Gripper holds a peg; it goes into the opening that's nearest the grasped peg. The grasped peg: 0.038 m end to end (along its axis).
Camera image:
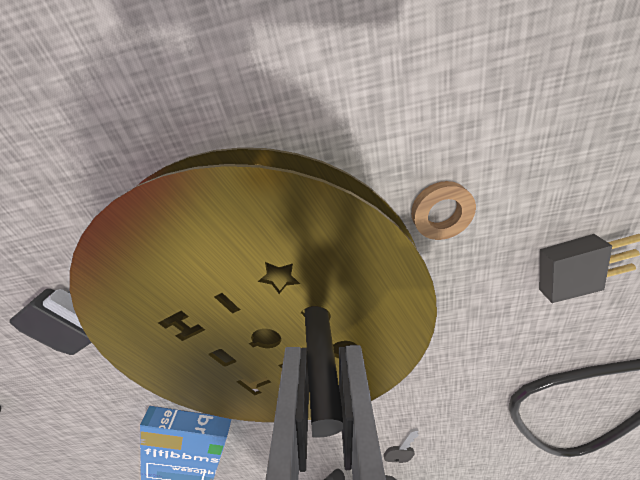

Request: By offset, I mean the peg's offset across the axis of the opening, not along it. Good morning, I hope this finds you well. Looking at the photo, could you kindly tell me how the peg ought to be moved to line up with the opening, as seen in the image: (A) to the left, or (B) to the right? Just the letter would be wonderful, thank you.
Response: B

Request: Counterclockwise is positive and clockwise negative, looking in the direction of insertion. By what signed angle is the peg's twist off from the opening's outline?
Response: -31°

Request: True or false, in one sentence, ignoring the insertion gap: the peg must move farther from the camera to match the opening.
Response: True, it must move farther from the camera.

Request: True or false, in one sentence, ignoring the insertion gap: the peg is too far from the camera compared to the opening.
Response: False, it is not too far from the camera.

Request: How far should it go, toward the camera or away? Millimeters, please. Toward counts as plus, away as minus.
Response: -6 mm

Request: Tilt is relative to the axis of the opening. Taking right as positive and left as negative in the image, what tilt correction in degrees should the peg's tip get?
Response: 5°

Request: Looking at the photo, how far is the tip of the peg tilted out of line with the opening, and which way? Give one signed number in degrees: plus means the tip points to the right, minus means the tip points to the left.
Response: -5°

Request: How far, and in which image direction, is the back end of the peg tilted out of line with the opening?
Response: 5° to the right

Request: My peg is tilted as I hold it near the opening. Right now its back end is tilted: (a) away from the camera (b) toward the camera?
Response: a

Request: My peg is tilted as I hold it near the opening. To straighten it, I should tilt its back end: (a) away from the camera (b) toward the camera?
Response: b

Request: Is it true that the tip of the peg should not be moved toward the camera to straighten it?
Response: Yes
